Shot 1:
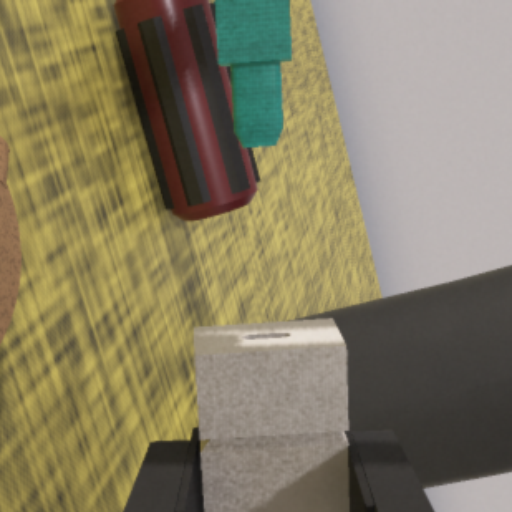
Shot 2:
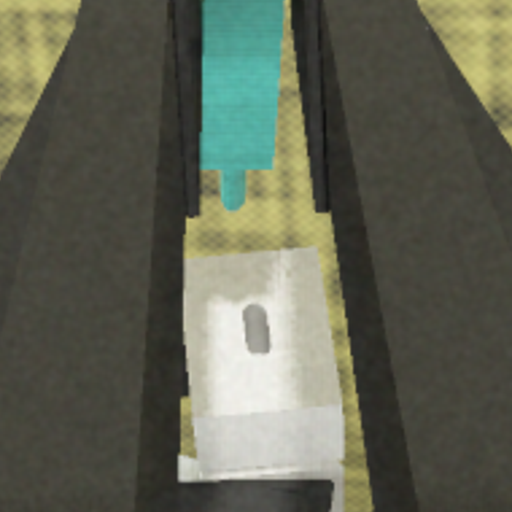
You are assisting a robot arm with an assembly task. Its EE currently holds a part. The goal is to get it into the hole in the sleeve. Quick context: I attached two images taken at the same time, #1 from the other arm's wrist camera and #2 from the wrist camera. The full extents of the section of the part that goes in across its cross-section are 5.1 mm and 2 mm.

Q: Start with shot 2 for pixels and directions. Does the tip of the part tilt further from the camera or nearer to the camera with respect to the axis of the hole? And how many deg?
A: 0°
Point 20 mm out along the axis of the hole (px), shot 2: (248, 196)
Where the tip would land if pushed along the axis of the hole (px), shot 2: (241, 331)

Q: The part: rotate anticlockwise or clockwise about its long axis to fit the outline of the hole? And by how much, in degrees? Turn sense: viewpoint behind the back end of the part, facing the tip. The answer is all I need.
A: Anticlockwise, 4°
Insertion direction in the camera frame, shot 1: [0.07, 0.95, 0.30]
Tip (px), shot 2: (231, 194)
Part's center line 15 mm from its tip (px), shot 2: (237, 77)
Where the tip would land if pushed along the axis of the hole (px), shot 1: (268, 338)
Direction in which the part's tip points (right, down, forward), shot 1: [0.07, 0.97, 0.24]
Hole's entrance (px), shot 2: (256, 329)

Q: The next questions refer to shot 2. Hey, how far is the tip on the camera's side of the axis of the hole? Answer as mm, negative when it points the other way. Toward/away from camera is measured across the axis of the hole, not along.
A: 0.2

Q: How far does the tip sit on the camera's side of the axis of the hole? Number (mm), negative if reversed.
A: 0.2
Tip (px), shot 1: (259, 146)
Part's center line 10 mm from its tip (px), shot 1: (254, 46)
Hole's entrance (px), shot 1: (266, 336)

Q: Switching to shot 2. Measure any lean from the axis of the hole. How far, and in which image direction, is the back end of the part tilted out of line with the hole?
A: 4° to the right

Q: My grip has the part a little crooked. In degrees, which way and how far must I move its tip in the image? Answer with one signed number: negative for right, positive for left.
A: -4°
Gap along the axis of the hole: 20.6 mm
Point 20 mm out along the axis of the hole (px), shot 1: (258, 151)

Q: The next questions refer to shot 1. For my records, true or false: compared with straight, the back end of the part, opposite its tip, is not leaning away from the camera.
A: False

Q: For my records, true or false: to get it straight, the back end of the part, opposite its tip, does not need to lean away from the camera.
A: True
